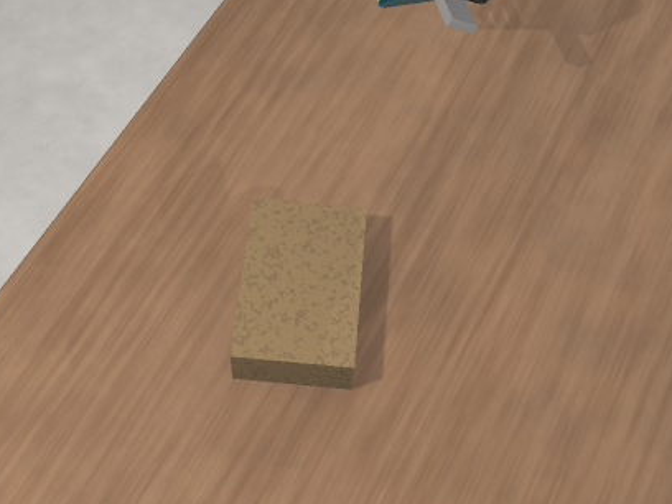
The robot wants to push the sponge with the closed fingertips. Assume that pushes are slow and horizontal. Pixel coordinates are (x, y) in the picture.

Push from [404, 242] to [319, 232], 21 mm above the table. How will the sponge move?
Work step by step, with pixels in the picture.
In the picture, it goes mostly left.
The center of mass is at [301, 291]. Projected to the push's height, it's at [301, 285].
The push's line passes above the center of mass.
Pushing left, above the center of mass, turns it counterclockwise.
Answer: It slides, and turns counterclockwise by about 20° (seen from above).
